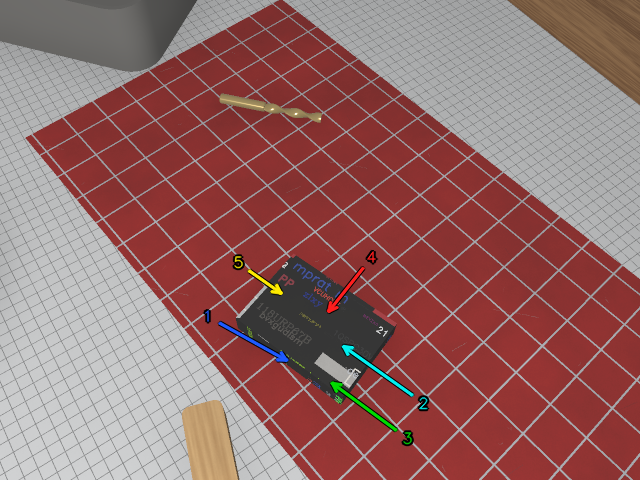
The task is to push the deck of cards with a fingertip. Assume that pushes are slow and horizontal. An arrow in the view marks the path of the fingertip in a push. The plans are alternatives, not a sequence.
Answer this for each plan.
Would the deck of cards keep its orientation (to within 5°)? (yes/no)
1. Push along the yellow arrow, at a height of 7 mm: yes
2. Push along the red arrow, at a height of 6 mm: yes
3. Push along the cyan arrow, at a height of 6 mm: yes
